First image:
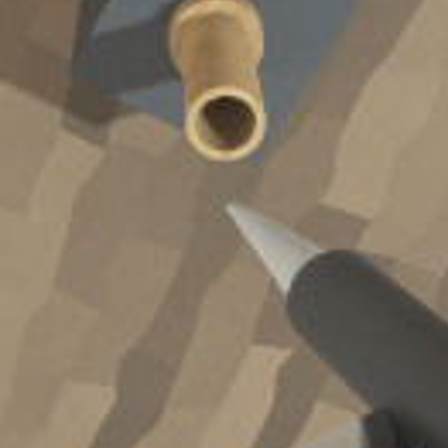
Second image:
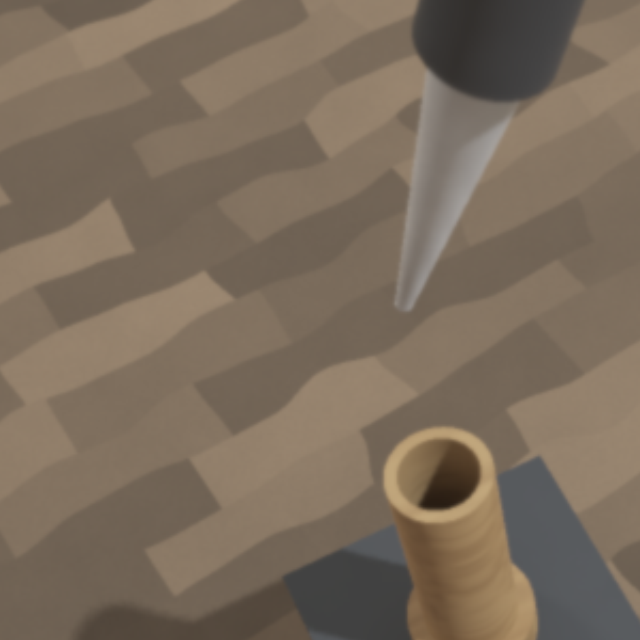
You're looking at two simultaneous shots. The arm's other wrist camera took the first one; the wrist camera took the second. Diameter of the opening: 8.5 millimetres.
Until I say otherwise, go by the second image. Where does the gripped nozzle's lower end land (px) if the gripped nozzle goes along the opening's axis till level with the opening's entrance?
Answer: [441, 466]
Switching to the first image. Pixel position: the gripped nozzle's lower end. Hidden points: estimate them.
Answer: [233, 207]
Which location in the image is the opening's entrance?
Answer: [225, 123]
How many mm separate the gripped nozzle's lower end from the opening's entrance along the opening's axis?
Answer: 27.3 mm
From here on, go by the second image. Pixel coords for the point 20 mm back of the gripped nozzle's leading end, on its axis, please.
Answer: [451, 155]
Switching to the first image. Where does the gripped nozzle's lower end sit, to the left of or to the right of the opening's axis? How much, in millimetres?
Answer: Left, 0.3 mm
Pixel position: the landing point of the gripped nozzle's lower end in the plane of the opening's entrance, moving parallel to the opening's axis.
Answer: [223, 118]
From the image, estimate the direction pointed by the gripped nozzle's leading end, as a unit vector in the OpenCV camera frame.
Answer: [-0.27, -0.28, 0.92]
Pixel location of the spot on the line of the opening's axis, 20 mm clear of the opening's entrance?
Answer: [233, 187]
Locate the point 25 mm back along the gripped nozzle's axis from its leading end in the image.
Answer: [308, 275]
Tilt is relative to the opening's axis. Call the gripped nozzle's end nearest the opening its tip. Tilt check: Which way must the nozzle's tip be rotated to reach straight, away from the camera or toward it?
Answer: The tip must be rotated 8° toward the camera.
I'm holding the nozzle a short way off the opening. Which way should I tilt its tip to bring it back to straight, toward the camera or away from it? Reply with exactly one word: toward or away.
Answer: toward
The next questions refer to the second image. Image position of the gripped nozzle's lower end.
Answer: [403, 304]
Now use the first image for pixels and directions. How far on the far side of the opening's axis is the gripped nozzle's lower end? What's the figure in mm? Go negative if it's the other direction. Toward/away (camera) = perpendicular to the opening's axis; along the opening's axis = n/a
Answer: -0.9
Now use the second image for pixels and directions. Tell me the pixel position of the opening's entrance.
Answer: [439, 474]
